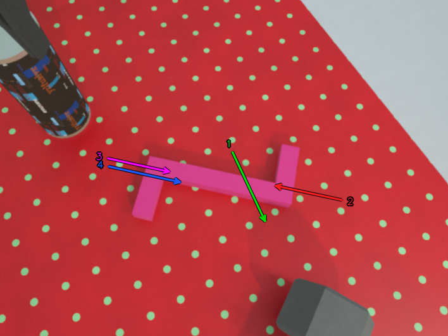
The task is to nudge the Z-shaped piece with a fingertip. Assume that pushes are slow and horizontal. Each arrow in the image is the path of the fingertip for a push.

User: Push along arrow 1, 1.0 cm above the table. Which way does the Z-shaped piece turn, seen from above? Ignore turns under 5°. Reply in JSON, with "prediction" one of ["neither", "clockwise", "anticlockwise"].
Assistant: {"prediction": "clockwise"}
